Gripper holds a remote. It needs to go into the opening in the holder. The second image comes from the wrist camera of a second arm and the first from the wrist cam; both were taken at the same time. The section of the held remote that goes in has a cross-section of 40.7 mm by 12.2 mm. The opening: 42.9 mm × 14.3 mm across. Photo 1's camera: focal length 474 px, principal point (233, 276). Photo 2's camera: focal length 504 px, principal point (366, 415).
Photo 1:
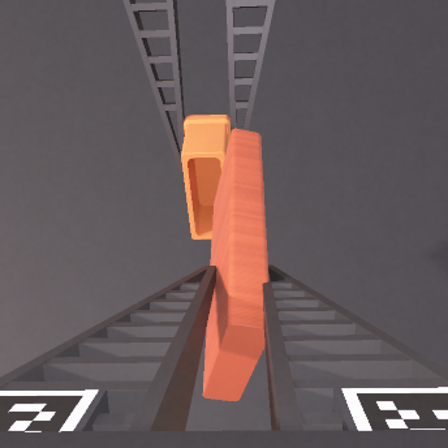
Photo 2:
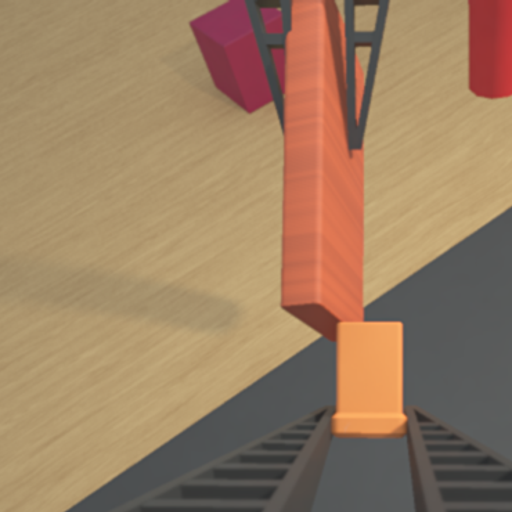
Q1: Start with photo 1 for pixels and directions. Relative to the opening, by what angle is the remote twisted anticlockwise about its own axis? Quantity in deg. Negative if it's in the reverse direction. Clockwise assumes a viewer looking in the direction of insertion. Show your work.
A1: Across its tip, its midline runs from (222, 169) to (249, 174)
Matched to the opening, that would run from (221, 172) to (250, 171)
So it's rolled about 15° clockwise
So: -15
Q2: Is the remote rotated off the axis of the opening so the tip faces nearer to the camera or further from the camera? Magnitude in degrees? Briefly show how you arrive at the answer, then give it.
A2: Tip at (235, 172)
50 mm back along its center line: (235, 253)
If it were straight, that would be at (234, 248)
The difference has a component of 5.5 px further from the camera
At about 2.11 px/mm, that's 5.5 / 2.11 = 2.6 mm
Its tail end leans asin(2.6 / 50) = 3° that way, so its tip points nearer to the camera
So: Nearer, 3°
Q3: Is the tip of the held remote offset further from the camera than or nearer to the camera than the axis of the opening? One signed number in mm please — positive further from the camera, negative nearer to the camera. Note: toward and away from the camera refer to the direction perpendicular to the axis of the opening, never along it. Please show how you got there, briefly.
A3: Photo 1: tip at (235, 172), opening at (207, 199)
Photo 2: tip at (326, 325), opening at (371, 338)
Let g be the gap along the axis, d the offset away from photo 1's camera, and s the offset to the right in photo 1
s ≈ 11.8 mm
In photo 1 it looks -12.9 mm out along the axis: 0.58 g + 0.81 d - 0.04 s = -12.9
In photo 2 it looks 4.1 mm out along the axis: 0.98 g - 0.2 d - 0.03 s = 4.1
Solving: g = 1.2 mm, d = -16.2 mm
So: -16.2
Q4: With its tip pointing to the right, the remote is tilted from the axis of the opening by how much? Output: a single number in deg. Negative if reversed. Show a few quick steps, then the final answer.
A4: Tip at (235, 172)
50 mm back along its center line: (235, 253)
If it were straight, that would be at (234, 248)
The difference has a component of 1.4 px to the right
At about 2.8 px/mm, that's 1.4 / 2.8 = 0.5 mm
Its tail end leans asin(0.5 / 50) = 1° that way, so its tip points to the left
So: -1
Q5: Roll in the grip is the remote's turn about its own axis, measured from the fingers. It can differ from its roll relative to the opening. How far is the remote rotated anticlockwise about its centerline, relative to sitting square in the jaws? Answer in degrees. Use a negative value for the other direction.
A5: -15
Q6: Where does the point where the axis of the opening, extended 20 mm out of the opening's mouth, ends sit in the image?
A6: (204, 227)
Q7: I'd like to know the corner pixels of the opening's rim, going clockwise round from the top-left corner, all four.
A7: (186, 158), (220, 157), (225, 235), (196, 236)
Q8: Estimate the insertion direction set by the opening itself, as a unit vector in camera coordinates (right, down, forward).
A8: [0.02, -0.70, 0.72]
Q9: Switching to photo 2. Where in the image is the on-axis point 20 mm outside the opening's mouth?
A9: (371, 279)
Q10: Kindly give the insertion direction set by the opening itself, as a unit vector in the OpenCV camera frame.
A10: [0.00, 1.00, -0.05]
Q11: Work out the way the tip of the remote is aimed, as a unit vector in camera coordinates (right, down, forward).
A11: [0.00, 0.99, -0.10]
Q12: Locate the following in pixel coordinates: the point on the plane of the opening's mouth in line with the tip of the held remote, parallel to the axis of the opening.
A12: (326, 329)
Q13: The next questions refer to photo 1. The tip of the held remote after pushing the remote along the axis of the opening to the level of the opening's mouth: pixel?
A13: (235, 170)
